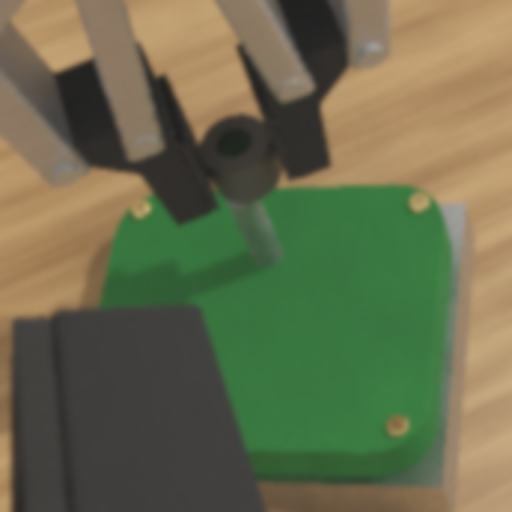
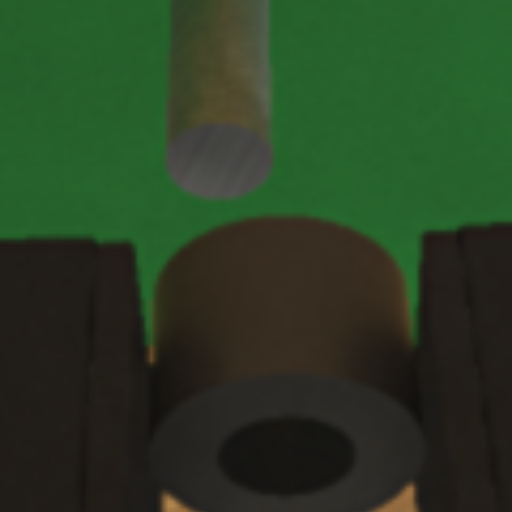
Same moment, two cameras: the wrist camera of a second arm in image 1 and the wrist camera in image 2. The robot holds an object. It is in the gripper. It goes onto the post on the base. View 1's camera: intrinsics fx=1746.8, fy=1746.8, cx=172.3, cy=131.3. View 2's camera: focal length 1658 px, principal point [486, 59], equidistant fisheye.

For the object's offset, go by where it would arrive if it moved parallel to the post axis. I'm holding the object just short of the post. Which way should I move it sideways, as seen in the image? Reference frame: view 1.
Left.
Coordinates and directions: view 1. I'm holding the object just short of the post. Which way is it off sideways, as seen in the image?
Right.
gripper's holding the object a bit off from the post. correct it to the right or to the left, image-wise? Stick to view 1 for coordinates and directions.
to the left
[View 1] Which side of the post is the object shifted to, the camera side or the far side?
The camera side, 2.7 mm.
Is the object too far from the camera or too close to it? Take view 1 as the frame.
Too close to the camera, by 2.7 mm.
